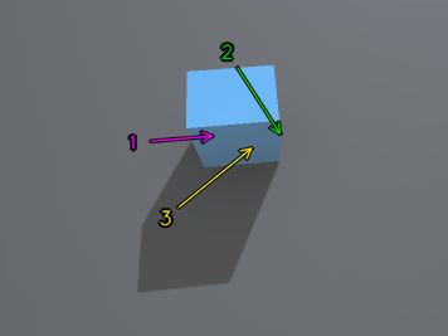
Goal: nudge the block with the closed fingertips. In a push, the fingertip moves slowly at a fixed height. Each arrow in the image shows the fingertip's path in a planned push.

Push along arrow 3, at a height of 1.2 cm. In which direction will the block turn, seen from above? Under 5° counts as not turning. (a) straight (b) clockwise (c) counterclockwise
c
